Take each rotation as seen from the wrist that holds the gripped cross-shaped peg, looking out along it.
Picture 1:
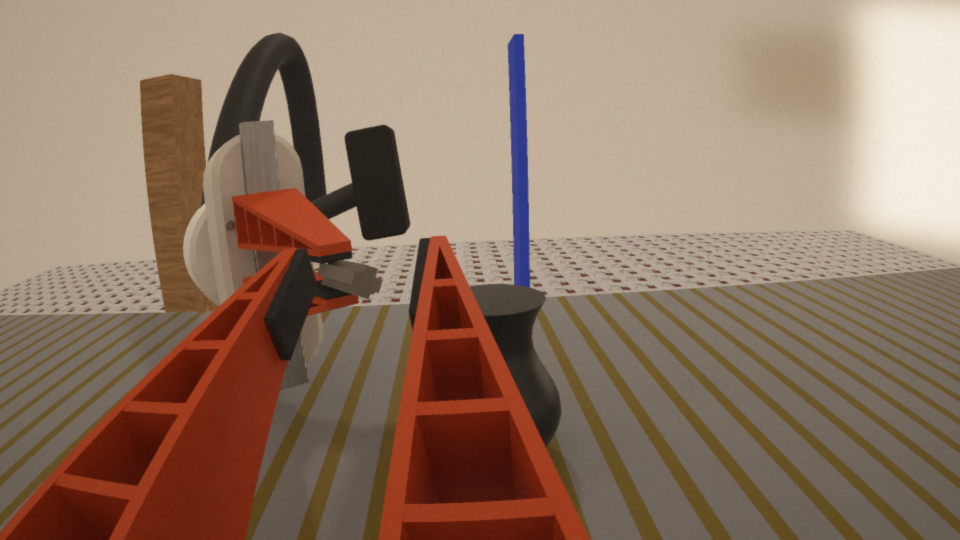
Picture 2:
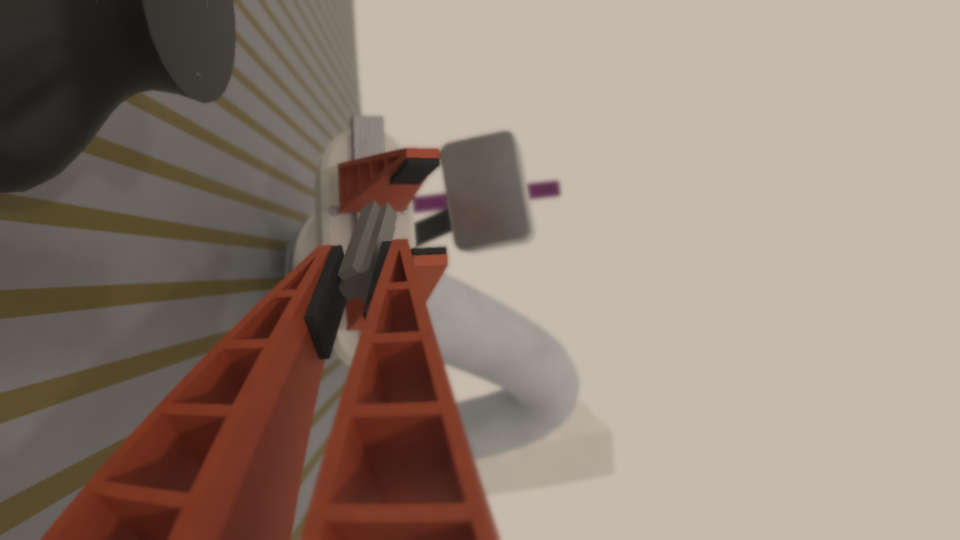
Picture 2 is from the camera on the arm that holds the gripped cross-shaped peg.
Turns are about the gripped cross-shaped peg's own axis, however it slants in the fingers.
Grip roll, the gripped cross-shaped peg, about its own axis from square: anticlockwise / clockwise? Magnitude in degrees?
27° anticlockwise

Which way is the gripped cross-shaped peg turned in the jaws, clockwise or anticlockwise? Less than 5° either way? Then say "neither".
anticlockwise
